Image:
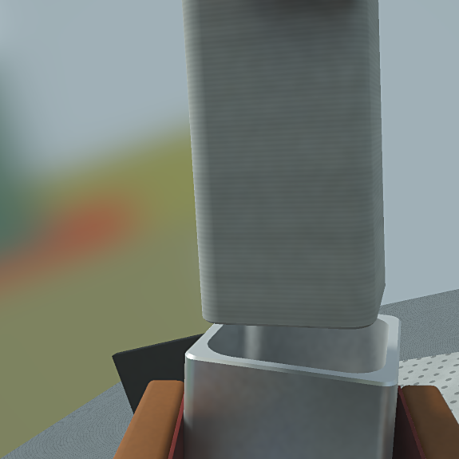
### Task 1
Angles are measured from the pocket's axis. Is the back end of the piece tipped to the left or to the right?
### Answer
left
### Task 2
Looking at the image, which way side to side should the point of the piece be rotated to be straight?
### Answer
Left
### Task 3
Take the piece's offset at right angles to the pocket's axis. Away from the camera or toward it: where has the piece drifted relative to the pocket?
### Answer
Toward it
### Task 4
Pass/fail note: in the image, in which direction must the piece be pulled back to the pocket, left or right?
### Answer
Right
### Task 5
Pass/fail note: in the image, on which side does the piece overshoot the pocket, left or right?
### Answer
Left
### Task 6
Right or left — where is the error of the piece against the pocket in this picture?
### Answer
Left
